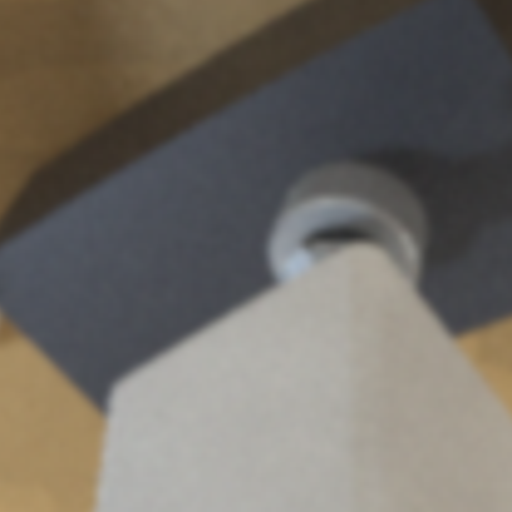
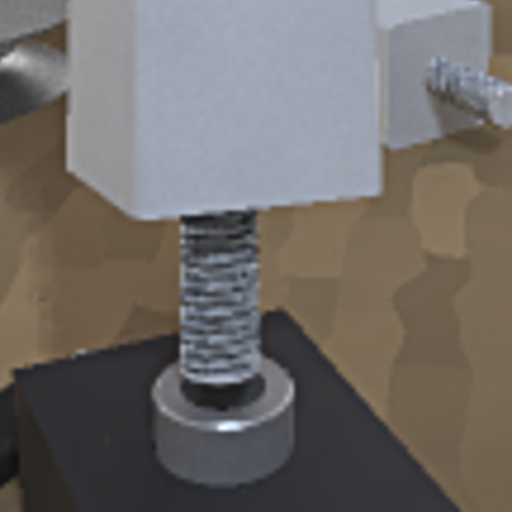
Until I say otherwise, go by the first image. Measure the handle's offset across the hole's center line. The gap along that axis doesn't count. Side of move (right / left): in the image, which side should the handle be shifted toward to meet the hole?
Right
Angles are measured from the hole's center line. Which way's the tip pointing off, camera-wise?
Away from the camera.
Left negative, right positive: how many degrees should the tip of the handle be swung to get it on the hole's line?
11°
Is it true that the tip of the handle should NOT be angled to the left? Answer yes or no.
yes
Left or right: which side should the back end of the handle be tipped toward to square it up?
Left
